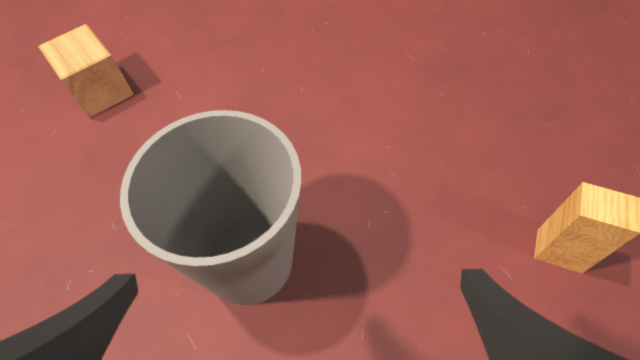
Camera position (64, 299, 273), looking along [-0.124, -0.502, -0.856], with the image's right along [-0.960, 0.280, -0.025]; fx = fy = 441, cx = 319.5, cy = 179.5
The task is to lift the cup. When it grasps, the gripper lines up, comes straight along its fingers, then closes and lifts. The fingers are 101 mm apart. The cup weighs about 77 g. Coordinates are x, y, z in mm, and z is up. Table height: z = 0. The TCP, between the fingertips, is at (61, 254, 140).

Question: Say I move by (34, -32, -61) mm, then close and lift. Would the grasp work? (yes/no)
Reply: no

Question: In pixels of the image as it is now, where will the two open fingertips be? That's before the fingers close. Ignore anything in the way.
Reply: (106, 280) and (326, 277)
